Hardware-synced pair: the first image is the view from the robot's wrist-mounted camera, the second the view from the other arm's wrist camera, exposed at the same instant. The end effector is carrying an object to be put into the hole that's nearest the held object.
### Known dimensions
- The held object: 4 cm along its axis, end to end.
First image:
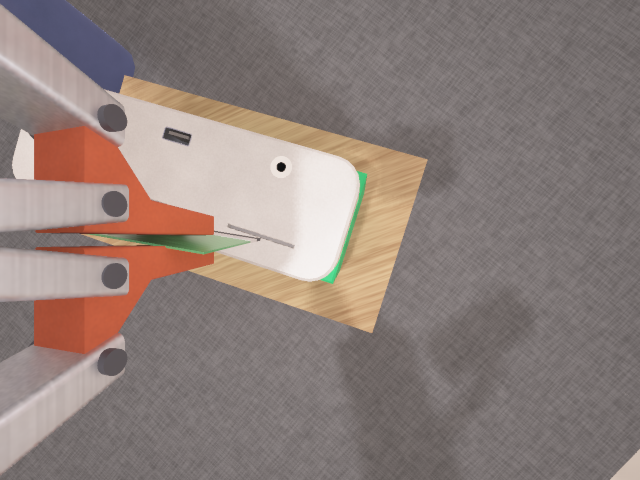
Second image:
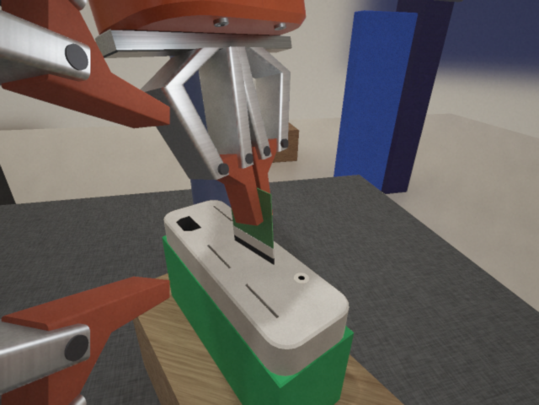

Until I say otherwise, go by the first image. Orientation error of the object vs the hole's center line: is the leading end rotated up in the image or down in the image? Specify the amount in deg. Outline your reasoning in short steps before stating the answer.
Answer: Leading end at (218, 232)
30 mm back along its center line: (166, 239)
If it were straight, that would be at (168, 229)
The difference has a component of 9.4 px down in the image
At about 4.0 px/mm, that's 9.4 / 4.0 = 2.4 mm
Its back end leans asin(2.4 / 30) = 5° that way, so its leading end points up in the image
So: Up, 5°

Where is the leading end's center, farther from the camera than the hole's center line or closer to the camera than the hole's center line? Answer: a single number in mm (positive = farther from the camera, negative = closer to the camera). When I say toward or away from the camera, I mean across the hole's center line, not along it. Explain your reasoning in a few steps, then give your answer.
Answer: The first image: leading end at (218, 232), hole at (260, 236)
The second image: leading end at (253, 251), hole at (260, 299)
Let g be the gap along the axis, d the offset away from the first image's camera, and s the offset downward in the first image
s ≈ -0.6 mm
In the first image it looks 14.0 mm out along the axis: 0.28 g + 0.96 d + 0.01 s = 14.0
In the second image it looks 24.0 mm out along the axis: 0.71 g + 0.45 d - 0.55 s = 24.0
Solving: g = 29.6 mm, d = 6.0 mm
So: 6.0

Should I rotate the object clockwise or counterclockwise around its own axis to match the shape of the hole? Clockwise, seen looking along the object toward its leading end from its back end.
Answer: Clockwise

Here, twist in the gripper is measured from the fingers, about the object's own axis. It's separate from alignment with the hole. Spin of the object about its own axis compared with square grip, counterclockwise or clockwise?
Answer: Clockwise
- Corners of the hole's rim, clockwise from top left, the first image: (227, 223), (294, 245), (293, 248), (226, 227)
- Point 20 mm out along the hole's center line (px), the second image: (261, 271)
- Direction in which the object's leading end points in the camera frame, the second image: [0.04, 0.86, 0.51]
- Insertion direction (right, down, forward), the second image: [-0.02, 0.89, 0.46]
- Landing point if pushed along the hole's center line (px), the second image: (253, 294)
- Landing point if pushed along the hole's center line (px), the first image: (247, 234)
